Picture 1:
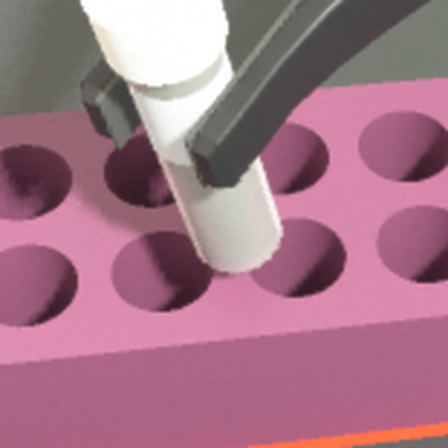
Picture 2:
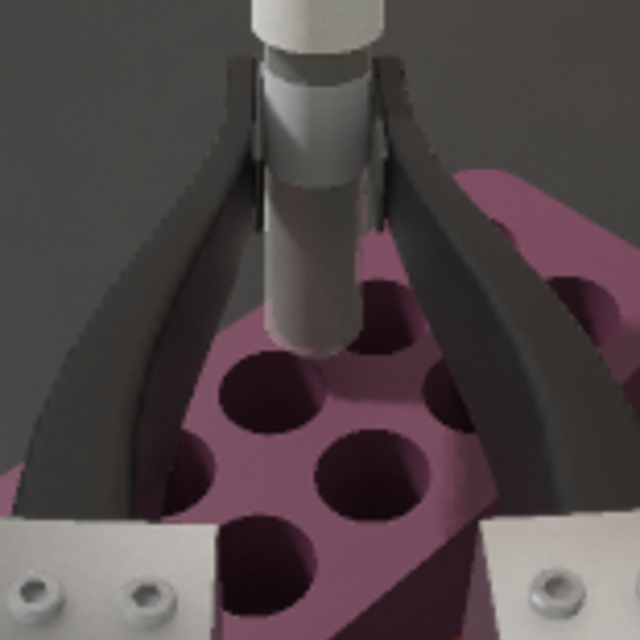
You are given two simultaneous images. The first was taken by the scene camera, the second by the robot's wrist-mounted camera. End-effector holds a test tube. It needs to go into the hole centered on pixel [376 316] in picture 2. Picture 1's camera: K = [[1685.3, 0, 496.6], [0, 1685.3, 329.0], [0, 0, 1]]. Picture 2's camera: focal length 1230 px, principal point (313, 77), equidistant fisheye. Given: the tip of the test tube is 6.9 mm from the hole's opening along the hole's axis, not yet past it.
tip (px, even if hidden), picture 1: (239, 238)
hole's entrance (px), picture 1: (162, 271)
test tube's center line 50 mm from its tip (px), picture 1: (168, 45)
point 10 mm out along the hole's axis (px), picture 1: (157, 234)
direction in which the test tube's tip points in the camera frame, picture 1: [0.07, 0.50, 0.87]
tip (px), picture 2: (313, 330)
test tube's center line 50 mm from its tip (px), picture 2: (317, 40)
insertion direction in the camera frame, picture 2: [0.06, 0.80, 0.59]
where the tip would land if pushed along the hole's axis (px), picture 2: (316, 359)
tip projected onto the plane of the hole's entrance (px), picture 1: (241, 263)
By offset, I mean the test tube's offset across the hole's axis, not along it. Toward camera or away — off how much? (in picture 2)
8.4 mm toward the camera.
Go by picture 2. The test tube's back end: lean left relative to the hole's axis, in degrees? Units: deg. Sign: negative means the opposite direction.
-4
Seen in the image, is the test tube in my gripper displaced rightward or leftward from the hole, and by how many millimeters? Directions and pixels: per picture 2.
Leftward, 10.2 mm
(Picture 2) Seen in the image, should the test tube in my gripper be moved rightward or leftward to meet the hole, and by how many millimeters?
Rightward, 10.2 mm
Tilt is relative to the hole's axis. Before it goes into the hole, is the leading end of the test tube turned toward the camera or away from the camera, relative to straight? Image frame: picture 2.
toward
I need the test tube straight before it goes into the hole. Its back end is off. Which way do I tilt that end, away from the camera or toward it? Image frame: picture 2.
Toward the camera.
